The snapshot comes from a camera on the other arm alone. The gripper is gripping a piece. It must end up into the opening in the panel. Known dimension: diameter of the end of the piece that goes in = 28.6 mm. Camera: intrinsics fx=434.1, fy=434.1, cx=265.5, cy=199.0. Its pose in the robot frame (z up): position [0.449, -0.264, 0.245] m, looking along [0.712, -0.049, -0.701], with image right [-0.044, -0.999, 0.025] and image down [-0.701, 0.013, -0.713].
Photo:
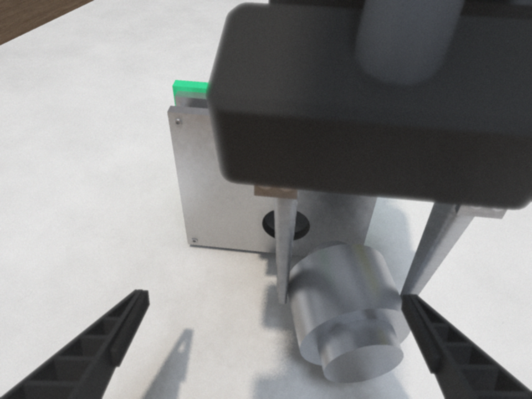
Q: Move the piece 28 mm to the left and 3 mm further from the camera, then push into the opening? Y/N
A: No. Swing the piece's back end 15° to the left, pivoting on its tip. Then make that move, and push it straight in.
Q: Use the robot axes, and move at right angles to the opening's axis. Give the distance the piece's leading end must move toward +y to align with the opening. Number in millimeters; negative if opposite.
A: 27
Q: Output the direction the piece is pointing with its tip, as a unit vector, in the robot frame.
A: [0.99, 0.10, 0.00]
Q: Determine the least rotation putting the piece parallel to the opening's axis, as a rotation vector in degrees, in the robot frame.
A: [0, 0, -15]
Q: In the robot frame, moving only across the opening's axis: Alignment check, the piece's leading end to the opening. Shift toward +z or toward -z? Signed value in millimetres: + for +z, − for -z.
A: -4
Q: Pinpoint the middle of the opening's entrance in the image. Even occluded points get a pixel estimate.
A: x=285, y=225
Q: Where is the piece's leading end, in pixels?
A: x=329, y=255
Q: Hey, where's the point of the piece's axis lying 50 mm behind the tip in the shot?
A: x=353, y=331
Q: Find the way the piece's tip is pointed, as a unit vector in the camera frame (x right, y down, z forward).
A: [-0.15, -0.69, 0.71]
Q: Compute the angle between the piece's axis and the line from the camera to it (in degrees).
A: 54°
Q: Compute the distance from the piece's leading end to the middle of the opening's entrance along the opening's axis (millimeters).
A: 25 mm
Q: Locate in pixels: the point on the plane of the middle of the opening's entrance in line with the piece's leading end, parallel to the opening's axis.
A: x=329, y=224
